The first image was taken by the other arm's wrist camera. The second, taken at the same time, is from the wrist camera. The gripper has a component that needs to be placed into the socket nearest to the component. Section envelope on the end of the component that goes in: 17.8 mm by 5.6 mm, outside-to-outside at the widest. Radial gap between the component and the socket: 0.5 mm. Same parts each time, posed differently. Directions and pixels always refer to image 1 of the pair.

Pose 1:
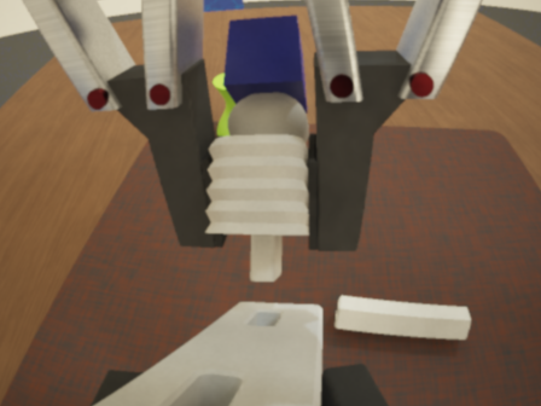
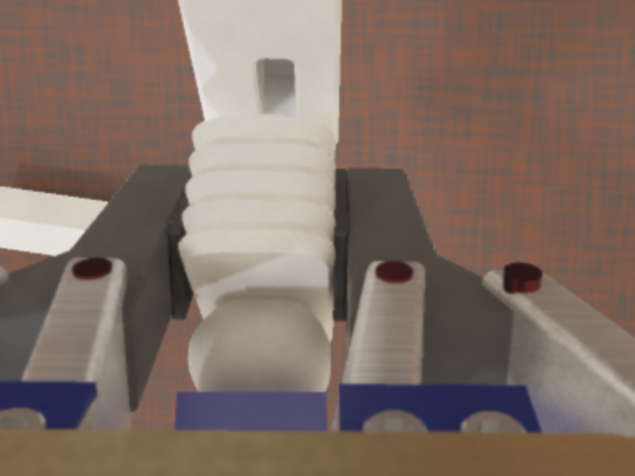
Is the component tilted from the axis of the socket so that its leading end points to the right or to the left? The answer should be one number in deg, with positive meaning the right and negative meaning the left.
0
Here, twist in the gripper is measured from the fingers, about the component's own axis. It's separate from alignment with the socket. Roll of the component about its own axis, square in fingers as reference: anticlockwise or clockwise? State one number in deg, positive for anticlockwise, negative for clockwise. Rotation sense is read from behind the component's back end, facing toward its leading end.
0
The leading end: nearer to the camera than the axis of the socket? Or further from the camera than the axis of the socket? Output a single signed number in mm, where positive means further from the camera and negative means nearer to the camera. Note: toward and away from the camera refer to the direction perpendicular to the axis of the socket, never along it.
0.2
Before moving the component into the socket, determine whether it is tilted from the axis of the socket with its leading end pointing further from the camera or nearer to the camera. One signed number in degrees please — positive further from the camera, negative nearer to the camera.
0
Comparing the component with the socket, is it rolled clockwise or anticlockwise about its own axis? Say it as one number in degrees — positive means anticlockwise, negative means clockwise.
0
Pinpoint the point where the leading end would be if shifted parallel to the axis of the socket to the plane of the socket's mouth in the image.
(265, 316)

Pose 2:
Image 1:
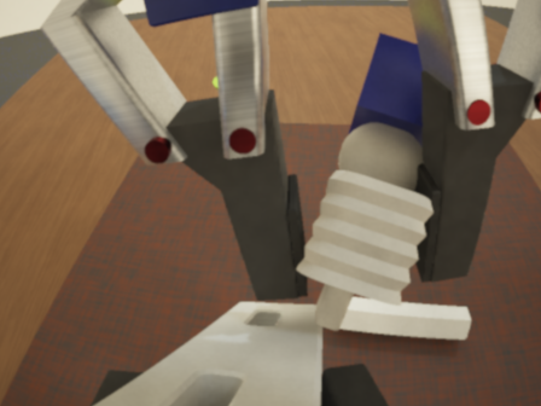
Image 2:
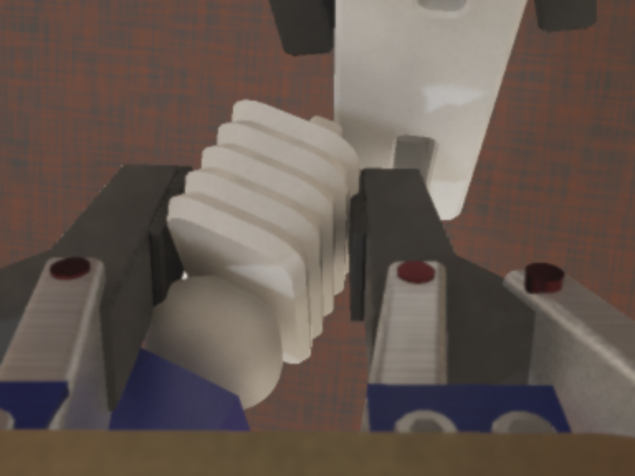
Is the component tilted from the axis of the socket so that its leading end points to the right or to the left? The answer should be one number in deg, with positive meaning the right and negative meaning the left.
-19
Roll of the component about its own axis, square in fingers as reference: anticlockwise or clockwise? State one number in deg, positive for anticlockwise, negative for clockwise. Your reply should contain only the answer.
0
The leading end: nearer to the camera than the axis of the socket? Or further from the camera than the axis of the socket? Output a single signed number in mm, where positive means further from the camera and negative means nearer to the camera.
-6.5
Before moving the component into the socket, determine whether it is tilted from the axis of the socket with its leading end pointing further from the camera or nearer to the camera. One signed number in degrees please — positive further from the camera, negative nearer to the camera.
2
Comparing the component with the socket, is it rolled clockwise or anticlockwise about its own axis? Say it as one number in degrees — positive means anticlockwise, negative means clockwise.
1
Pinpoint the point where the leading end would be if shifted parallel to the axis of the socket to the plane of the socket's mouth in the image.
(325, 324)

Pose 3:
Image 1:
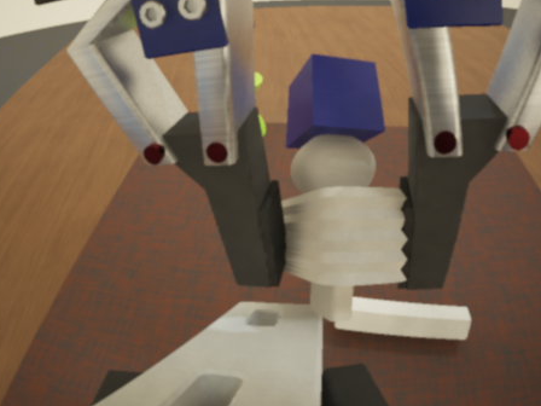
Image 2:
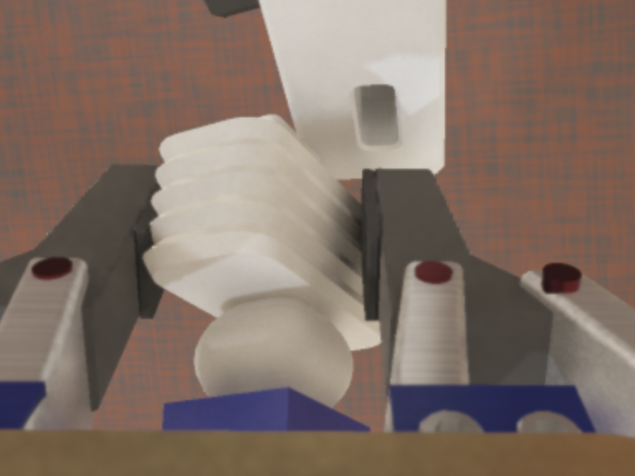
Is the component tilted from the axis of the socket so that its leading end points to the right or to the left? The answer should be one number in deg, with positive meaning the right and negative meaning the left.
0
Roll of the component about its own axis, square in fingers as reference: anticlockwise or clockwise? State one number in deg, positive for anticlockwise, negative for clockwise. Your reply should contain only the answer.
27
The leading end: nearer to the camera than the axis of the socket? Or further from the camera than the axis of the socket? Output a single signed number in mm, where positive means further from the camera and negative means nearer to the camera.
4.2
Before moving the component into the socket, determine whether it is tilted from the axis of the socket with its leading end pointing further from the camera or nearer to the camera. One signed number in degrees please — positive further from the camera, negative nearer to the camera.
0
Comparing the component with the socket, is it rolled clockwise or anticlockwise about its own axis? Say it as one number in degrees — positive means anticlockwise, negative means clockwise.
20
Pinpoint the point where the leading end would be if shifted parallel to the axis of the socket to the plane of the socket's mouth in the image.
(329, 315)

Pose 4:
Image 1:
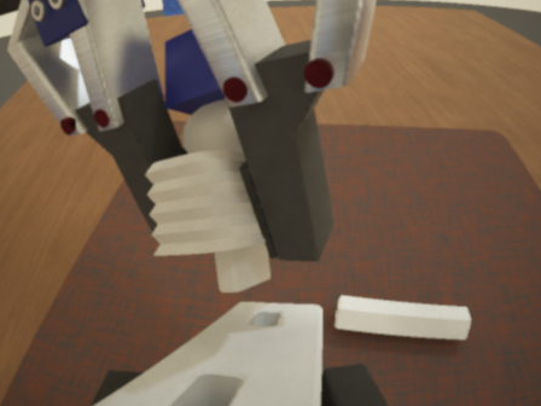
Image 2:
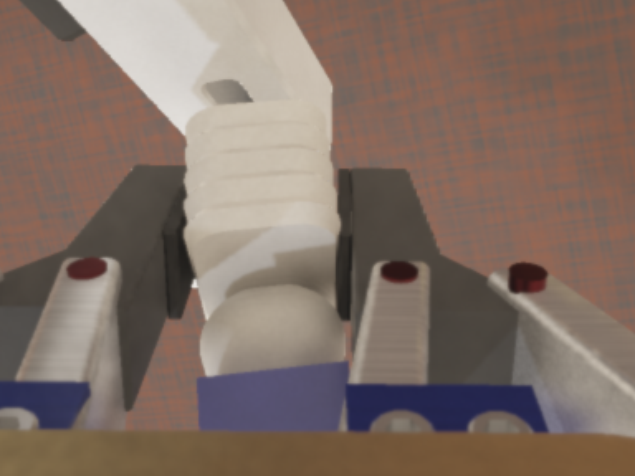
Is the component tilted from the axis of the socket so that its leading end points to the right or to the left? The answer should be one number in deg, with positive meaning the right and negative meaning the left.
9
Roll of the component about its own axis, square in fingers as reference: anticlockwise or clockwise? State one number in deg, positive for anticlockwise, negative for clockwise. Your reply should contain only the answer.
0
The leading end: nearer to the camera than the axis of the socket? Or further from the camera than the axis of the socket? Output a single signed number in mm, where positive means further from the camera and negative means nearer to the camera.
0.1
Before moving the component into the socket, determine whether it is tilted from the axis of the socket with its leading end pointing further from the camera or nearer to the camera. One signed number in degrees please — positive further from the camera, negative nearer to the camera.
2
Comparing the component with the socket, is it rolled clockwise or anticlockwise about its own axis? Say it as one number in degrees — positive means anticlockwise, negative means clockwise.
-20
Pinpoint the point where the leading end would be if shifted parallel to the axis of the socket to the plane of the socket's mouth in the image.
(245, 316)
